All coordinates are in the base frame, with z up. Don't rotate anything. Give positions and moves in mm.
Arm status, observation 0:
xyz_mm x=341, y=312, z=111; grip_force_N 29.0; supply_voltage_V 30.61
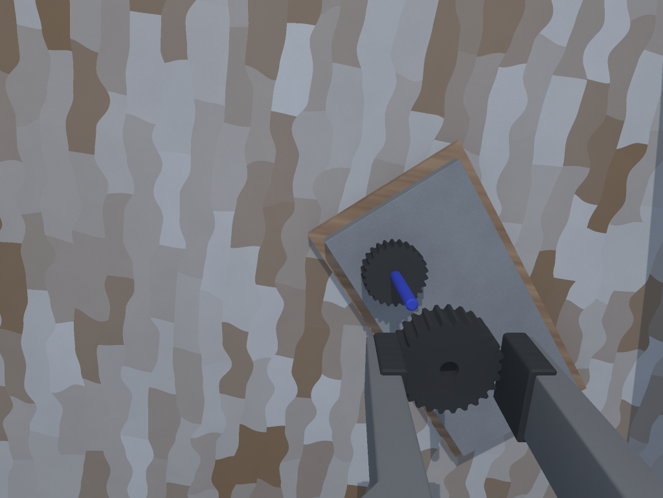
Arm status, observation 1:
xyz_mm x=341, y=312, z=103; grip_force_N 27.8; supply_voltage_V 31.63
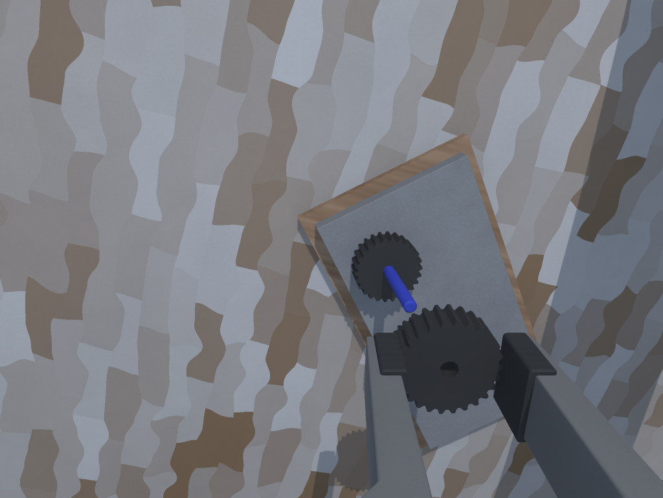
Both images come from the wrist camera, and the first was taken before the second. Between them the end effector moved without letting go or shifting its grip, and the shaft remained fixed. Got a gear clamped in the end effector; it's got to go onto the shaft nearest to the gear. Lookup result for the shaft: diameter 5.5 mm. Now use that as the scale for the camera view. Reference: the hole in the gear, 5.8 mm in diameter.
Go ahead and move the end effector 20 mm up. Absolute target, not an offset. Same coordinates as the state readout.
x=341, y=312, z=123
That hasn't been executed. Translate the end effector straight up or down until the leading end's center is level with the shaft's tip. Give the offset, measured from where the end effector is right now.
x=0, y=0, z=-33
